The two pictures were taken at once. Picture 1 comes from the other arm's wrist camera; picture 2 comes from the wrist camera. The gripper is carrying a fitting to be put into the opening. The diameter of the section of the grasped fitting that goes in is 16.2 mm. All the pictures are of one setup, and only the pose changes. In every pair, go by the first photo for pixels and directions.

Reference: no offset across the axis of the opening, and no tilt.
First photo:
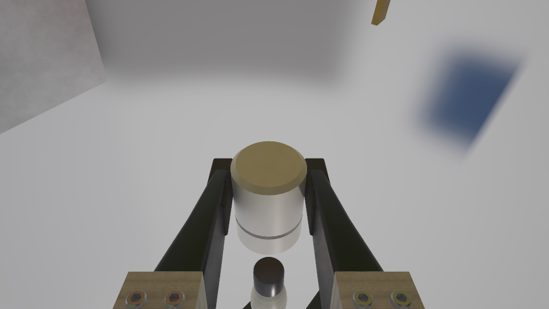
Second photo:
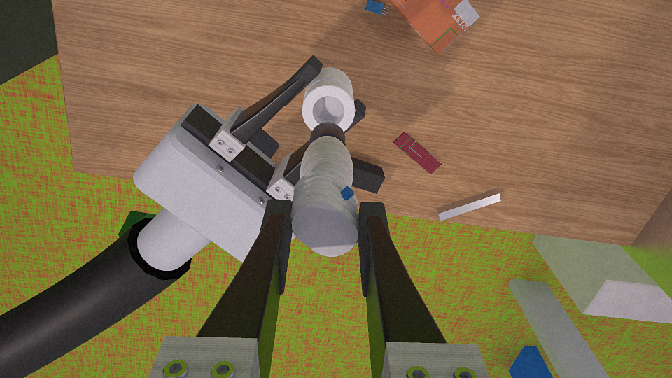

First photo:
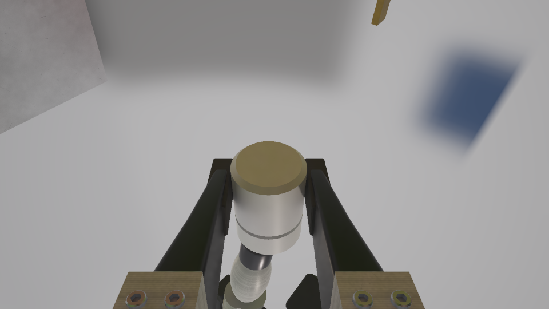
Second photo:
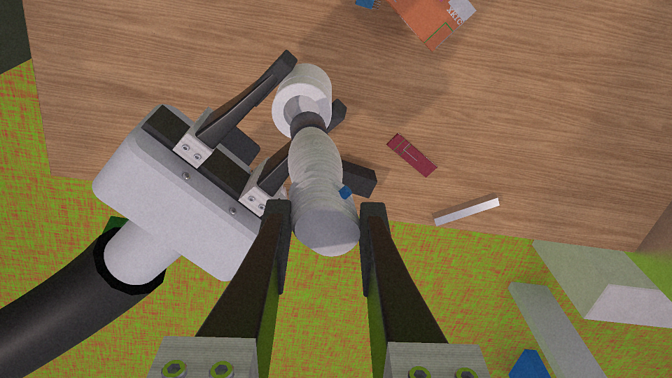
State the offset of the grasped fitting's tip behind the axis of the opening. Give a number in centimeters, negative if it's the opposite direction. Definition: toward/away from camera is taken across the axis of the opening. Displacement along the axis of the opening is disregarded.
+0.03
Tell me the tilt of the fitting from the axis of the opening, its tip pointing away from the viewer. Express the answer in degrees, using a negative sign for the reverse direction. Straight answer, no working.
-2
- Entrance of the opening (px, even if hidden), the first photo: (268, 227)
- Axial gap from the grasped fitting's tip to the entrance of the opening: 1.05 cm

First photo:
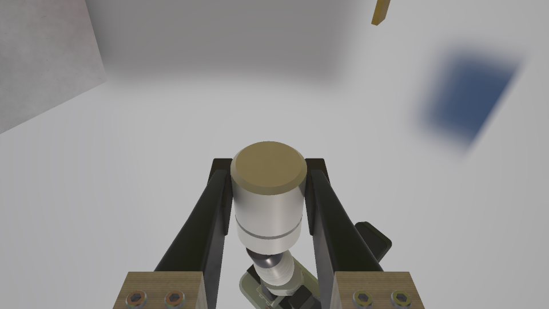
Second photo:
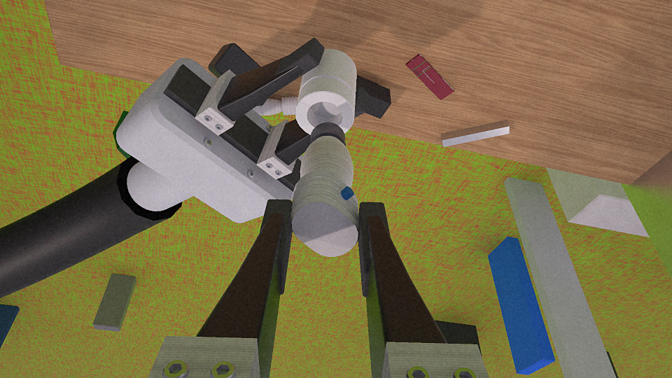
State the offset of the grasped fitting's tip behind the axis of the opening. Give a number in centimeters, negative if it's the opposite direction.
+0.05
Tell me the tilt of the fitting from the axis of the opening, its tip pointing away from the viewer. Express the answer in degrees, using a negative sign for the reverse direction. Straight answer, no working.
-15
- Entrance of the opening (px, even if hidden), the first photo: (268, 227)
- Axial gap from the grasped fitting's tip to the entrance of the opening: 1.33 cm
